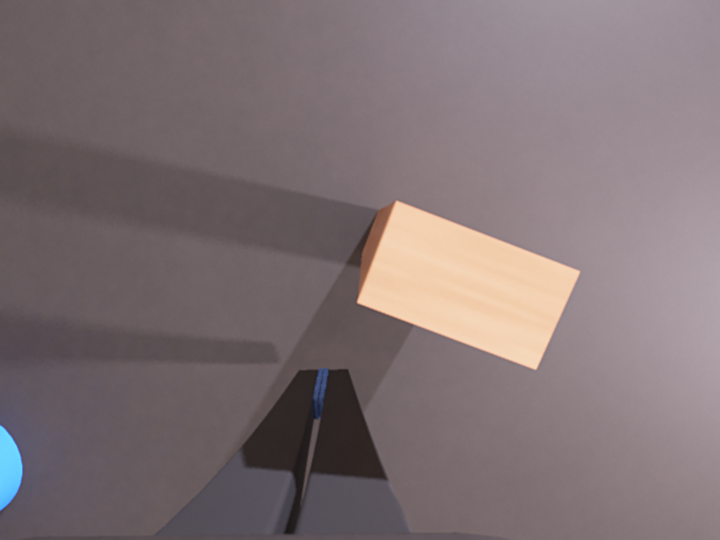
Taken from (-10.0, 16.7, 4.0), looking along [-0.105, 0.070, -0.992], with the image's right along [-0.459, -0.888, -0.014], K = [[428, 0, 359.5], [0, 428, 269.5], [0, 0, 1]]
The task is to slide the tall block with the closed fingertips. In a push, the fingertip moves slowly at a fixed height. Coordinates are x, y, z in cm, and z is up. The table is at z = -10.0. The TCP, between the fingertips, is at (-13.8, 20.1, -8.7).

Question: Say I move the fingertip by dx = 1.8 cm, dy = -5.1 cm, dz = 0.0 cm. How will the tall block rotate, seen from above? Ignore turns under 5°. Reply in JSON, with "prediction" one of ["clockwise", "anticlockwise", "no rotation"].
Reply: {"prediction": "anticlockwise"}
